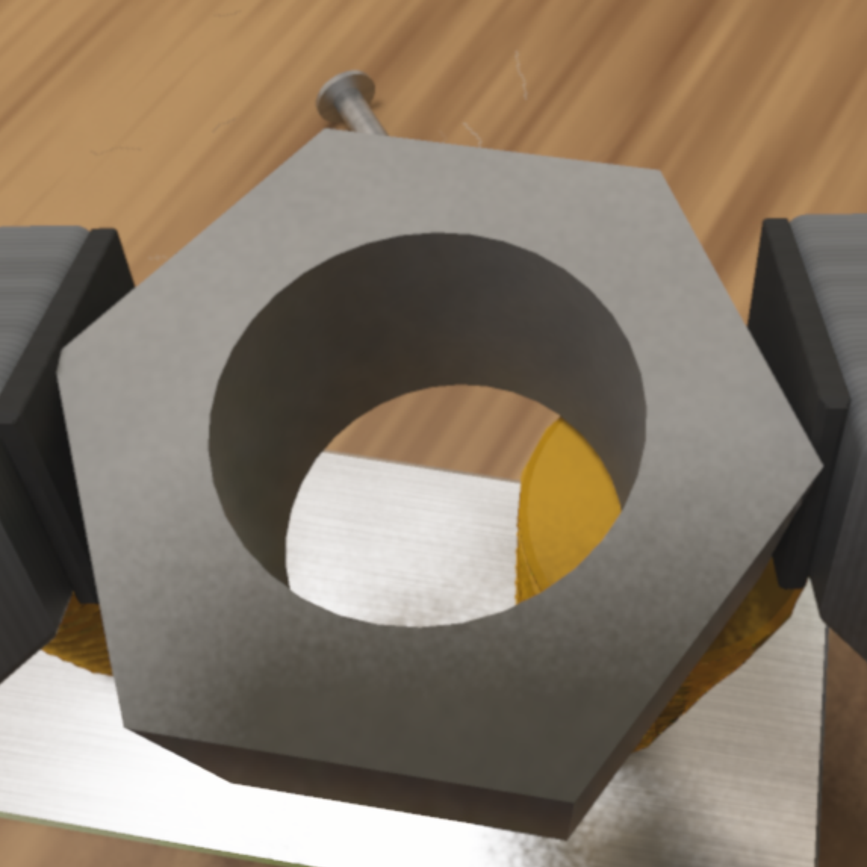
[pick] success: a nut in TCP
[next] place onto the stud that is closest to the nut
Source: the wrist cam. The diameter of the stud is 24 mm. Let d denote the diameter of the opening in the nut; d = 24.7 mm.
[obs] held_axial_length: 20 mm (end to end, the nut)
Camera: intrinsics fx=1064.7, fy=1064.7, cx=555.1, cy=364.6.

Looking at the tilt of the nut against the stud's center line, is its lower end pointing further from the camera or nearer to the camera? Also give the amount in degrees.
3 degrees nearer
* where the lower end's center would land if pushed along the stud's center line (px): (457, 540)
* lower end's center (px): (455, 533)
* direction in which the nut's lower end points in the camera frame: [-0.01, 0.48, 0.88]
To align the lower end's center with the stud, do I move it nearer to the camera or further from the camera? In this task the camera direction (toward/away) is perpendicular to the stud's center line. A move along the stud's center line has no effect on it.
further
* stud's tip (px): (670, 509)
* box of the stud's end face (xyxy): [527, 380, 811, 654]
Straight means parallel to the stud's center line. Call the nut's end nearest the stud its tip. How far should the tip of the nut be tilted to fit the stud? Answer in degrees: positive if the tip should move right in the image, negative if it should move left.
-2°
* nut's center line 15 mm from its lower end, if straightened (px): (442, 464)
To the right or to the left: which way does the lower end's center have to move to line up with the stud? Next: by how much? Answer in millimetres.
15.6 mm right
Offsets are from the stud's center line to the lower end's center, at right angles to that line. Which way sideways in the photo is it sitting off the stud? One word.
left
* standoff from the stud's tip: 1.7 mm
